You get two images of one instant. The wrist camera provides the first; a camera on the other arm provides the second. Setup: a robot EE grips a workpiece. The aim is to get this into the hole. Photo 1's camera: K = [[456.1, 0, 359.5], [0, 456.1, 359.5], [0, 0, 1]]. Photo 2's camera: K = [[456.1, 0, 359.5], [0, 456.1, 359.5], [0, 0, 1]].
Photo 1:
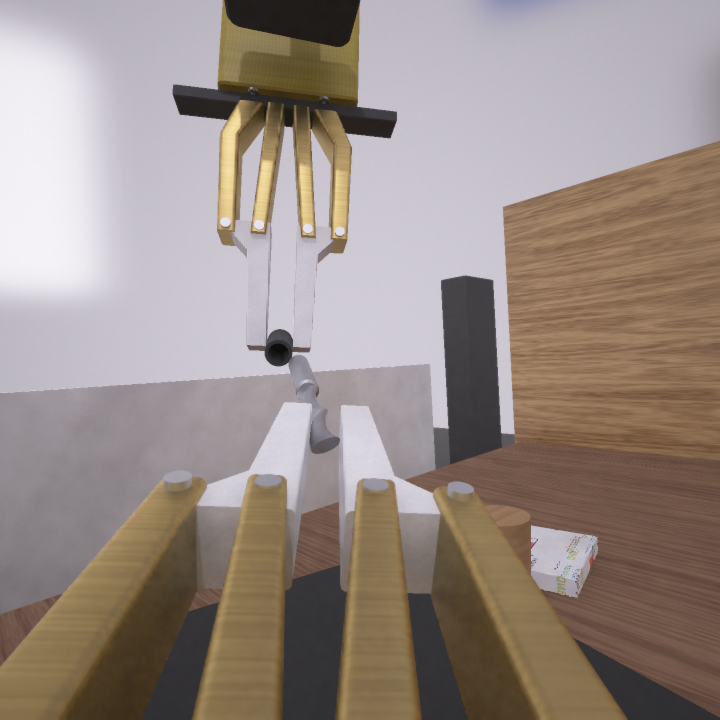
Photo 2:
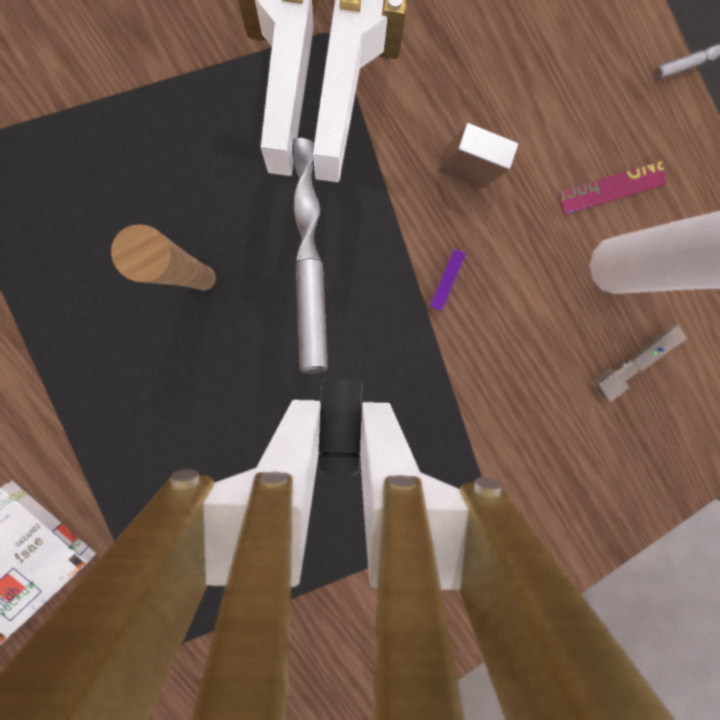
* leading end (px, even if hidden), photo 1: (298, 363)
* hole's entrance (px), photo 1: (278, 353)
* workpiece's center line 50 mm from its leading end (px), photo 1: (312, 406)
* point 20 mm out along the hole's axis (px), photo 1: (276, 364)
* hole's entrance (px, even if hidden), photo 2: (342, 380)
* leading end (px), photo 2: (313, 371)
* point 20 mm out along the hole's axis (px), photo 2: (344, 315)
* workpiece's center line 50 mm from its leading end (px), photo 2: (307, 221)
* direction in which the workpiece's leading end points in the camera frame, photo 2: [0.06, 0.98, -0.19]
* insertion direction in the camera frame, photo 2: [-0.03, 0.99, -0.16]
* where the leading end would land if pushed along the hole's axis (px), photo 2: (313, 381)
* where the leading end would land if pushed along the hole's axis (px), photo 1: (298, 362)
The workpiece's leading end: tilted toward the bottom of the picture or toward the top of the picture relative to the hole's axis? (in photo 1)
up
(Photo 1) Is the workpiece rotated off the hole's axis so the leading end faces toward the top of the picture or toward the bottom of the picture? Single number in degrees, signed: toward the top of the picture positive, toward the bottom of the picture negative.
2
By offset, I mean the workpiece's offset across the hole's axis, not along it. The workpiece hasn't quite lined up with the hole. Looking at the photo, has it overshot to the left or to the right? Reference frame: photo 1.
It has overshot to the right.
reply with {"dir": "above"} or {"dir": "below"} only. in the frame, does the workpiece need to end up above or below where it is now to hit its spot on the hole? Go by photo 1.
{"dir": "above"}
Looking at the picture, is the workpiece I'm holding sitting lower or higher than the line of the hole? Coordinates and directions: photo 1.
lower
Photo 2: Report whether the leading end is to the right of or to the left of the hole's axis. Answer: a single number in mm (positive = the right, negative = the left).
-9
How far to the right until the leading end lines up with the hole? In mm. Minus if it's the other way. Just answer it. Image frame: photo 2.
9
